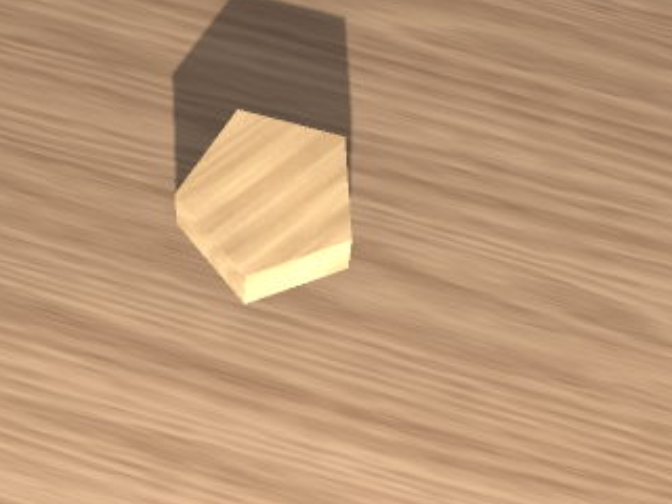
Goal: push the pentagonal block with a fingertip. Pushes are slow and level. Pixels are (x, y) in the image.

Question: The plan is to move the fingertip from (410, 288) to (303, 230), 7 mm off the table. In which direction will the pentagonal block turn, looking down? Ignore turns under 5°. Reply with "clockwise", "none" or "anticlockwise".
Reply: none
